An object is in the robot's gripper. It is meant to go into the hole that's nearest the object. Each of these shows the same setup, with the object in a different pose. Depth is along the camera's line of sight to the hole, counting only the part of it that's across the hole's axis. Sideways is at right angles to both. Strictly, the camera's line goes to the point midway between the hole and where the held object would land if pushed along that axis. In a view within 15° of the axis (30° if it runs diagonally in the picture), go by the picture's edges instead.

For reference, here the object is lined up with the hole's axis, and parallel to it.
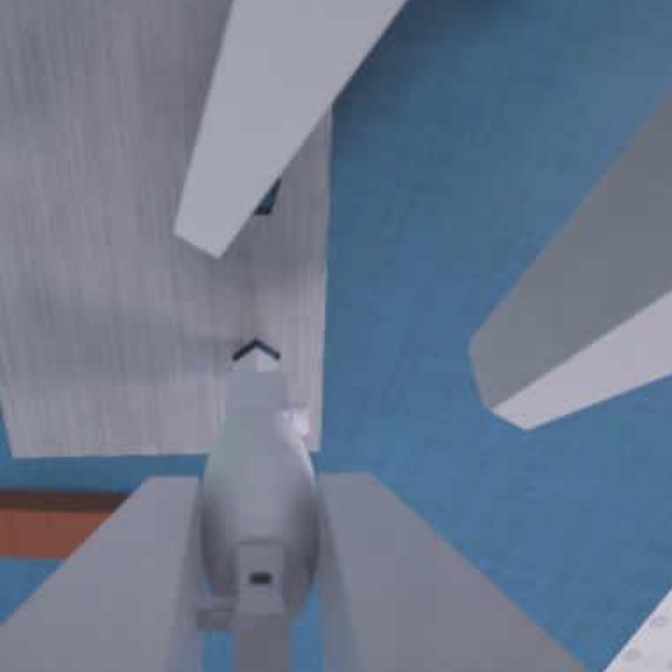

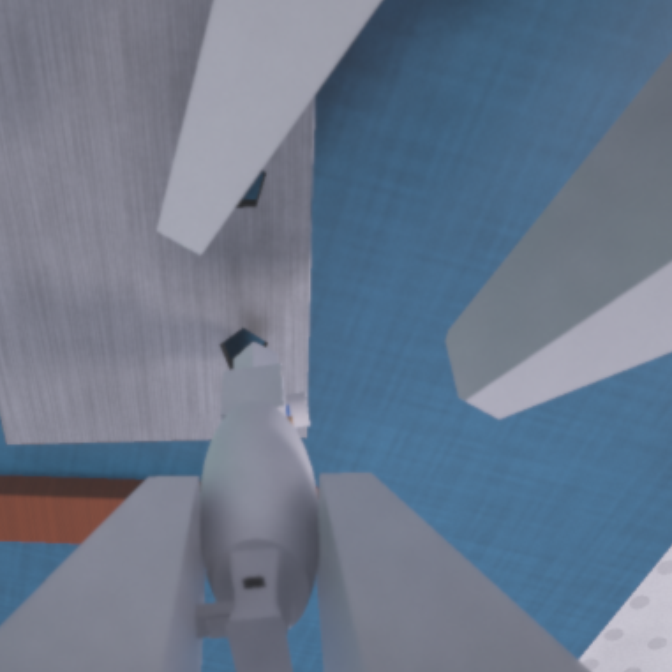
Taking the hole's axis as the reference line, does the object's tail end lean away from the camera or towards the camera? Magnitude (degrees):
0°

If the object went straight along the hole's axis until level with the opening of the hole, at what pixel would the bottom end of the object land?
x=256, y=345

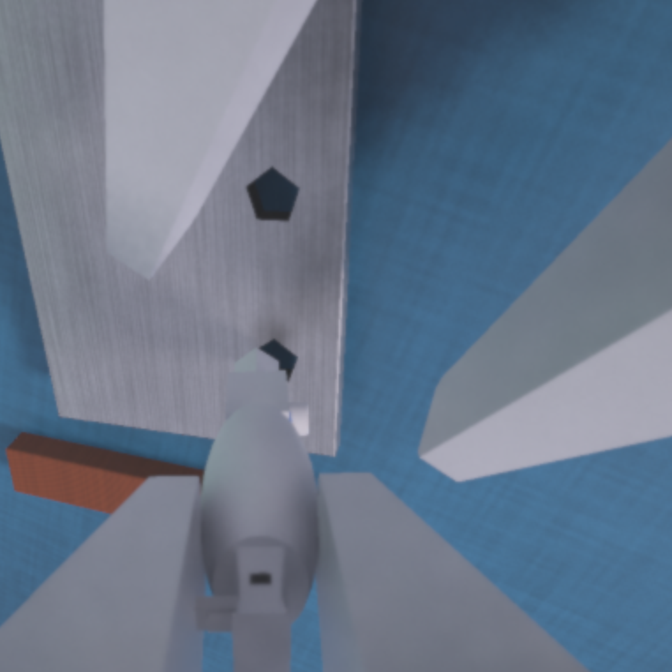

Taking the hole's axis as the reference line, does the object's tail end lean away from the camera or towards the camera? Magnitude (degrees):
11° towards

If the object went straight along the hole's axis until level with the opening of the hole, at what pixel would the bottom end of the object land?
x=265, y=353

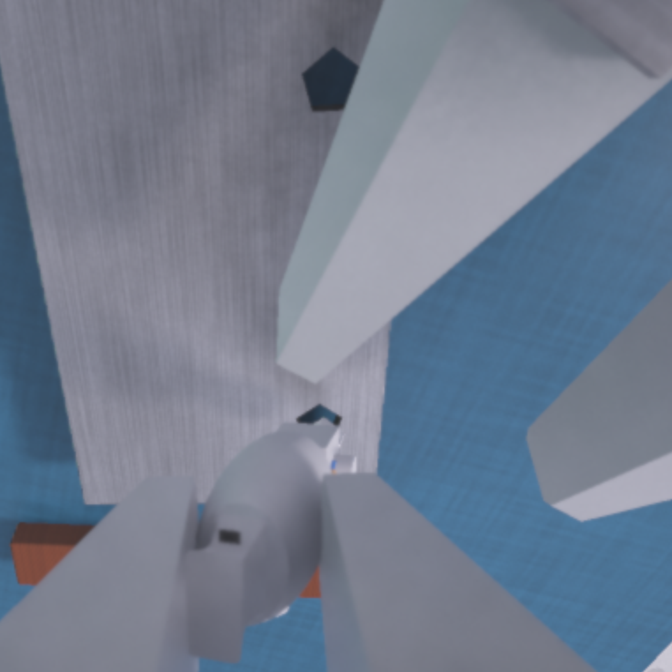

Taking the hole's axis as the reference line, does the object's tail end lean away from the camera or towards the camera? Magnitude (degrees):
21° towards

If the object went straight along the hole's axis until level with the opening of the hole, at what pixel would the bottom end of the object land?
x=320, y=412

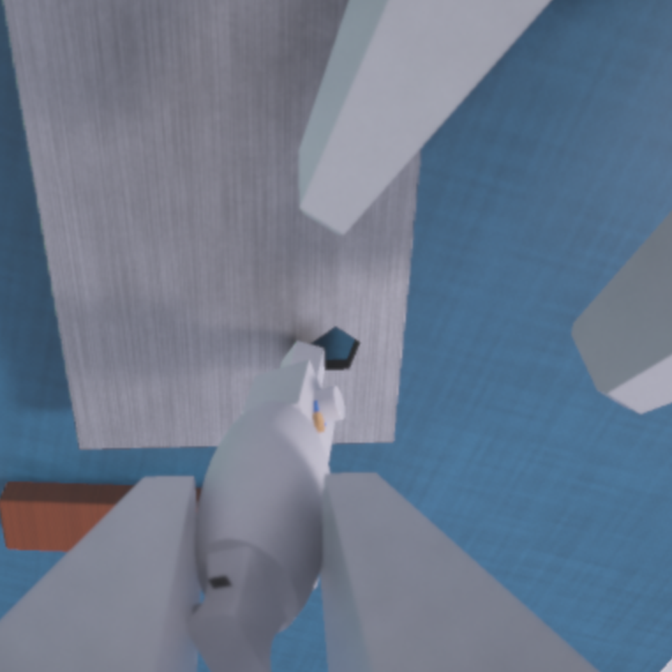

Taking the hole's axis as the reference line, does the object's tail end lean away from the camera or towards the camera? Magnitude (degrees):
0°

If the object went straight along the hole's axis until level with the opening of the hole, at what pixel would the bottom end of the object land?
x=304, y=352

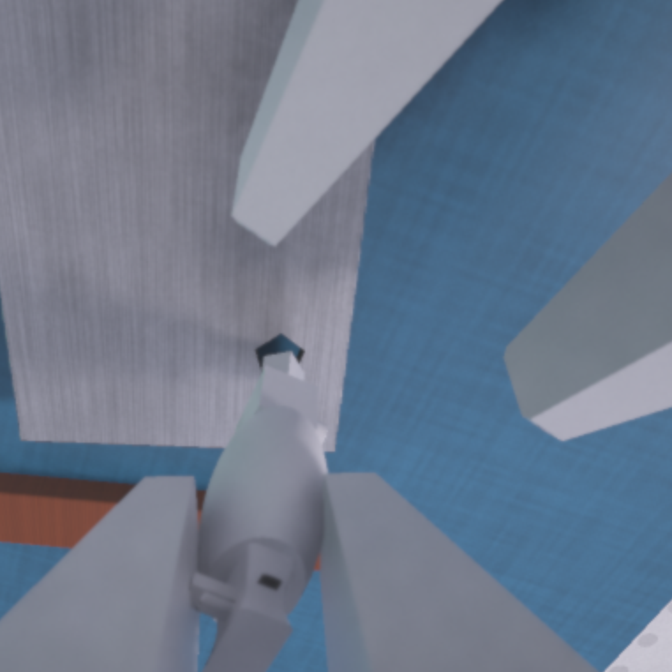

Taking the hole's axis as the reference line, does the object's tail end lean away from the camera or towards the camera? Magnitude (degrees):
1° towards

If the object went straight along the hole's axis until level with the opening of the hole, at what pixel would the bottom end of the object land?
x=281, y=366

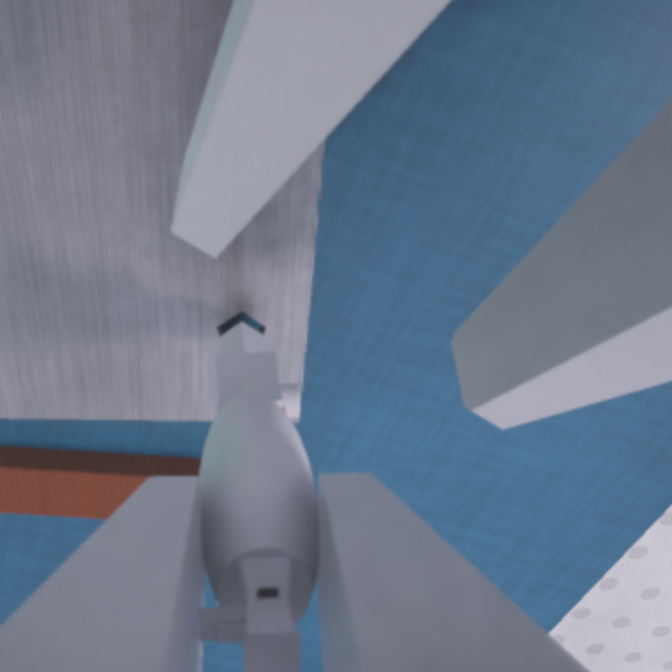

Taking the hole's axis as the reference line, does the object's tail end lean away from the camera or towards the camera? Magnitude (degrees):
0°

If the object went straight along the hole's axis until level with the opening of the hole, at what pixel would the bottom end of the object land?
x=241, y=327

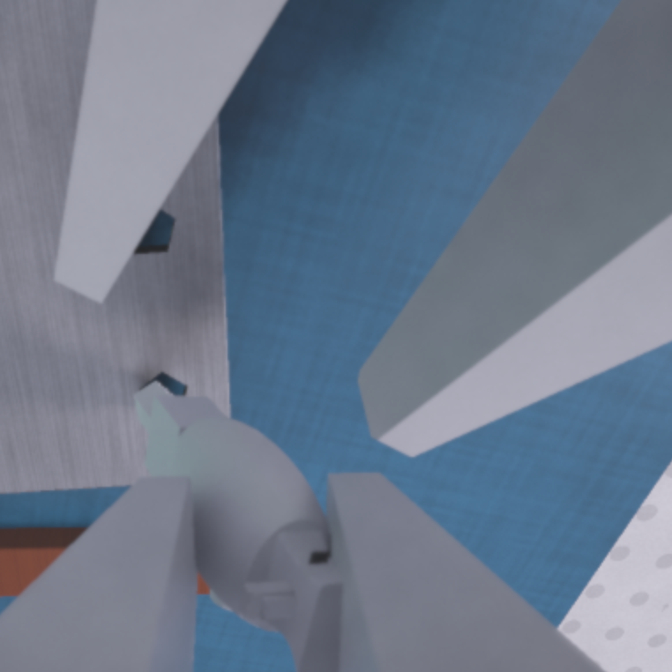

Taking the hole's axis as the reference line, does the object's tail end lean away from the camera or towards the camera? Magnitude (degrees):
7° towards

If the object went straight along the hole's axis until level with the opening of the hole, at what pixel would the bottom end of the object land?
x=153, y=393
